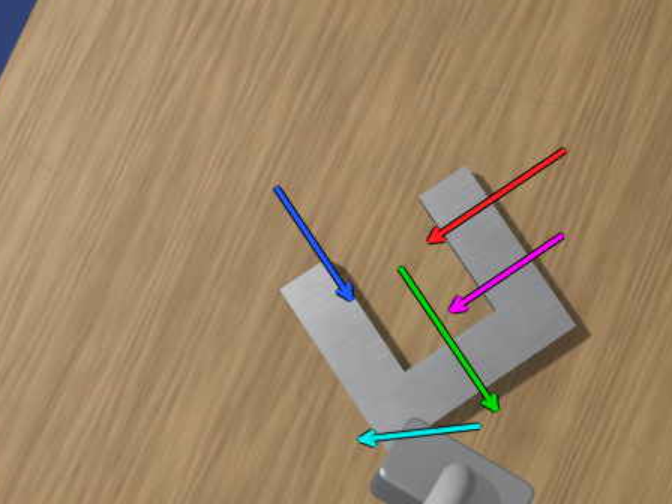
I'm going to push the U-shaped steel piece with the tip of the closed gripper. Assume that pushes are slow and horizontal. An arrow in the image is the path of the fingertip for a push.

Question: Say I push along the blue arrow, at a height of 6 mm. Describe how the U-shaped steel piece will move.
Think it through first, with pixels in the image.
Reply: The push goes from (277, 188) to (350, 298).
In the image, it goes mostly down.
The center of mass is at (436, 321).
The push's line passes left of the center of mass.
Pushing down, left of the center of mass, turns it counterclockwise.
Answer: It slides, and turns counterclockwise by about 15° (seen from above).
